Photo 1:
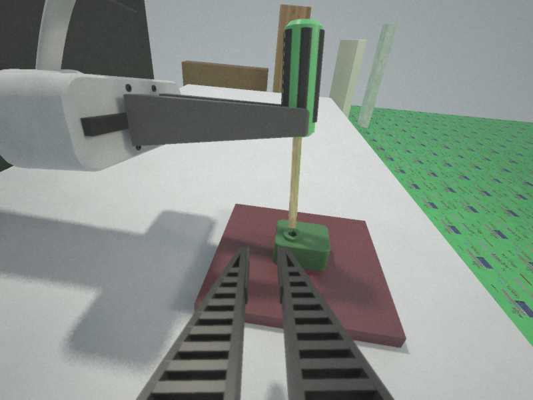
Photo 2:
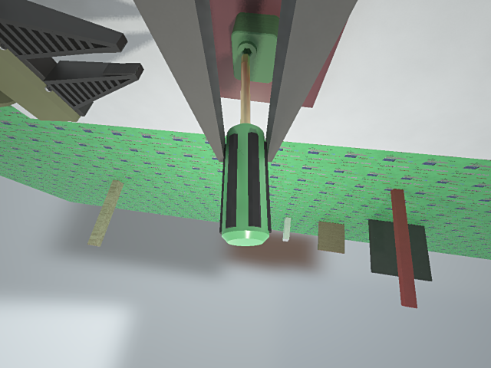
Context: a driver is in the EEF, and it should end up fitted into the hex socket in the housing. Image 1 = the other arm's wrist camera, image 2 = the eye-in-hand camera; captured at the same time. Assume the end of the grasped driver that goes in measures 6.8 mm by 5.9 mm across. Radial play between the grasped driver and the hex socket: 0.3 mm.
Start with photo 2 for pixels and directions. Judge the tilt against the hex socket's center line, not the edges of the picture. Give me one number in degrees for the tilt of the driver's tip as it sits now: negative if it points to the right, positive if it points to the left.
+7°

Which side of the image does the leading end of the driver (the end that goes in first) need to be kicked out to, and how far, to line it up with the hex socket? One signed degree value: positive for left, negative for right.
-7°

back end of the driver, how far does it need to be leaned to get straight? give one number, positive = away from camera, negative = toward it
+6°

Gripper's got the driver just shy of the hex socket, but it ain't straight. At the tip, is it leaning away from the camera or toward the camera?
Away

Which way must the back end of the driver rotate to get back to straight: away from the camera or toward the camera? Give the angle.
Away from the camera, 6°
